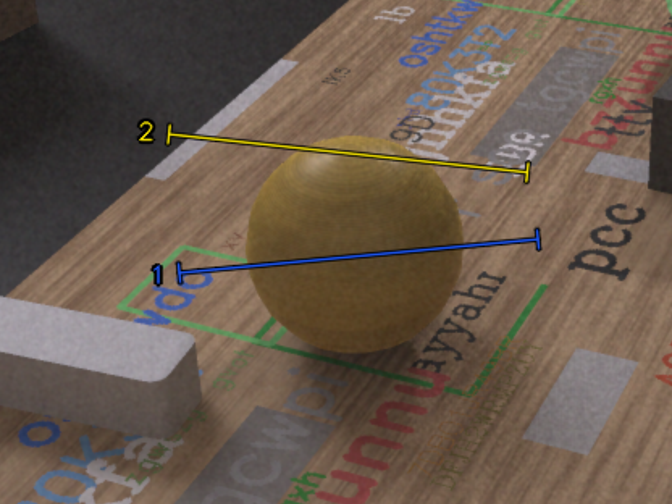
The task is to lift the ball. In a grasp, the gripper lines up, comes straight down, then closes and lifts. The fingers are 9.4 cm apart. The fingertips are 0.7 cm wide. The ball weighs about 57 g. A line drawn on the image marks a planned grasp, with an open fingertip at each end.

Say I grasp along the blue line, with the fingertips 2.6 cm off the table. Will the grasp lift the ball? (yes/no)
yes
